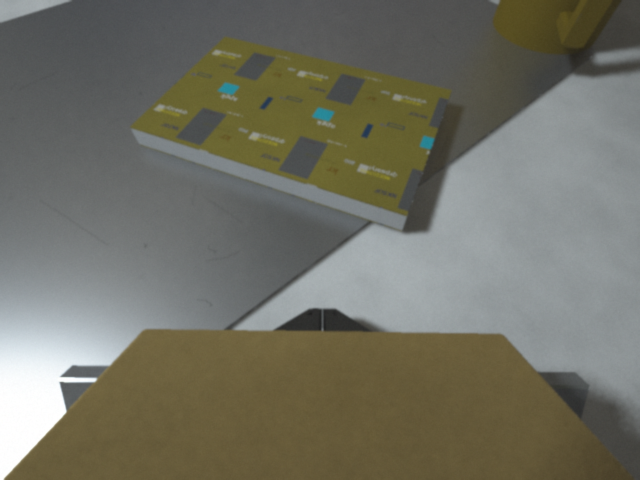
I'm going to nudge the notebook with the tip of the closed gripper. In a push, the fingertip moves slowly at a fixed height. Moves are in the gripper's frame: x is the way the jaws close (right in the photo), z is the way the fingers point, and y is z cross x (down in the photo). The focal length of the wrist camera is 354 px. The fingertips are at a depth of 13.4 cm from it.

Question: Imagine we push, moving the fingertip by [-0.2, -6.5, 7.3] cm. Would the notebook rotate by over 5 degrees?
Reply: Yes.

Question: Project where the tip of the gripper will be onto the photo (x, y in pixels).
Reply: [321, 140]

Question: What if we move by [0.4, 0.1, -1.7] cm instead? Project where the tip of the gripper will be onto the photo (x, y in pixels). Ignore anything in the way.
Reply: [333, 344]
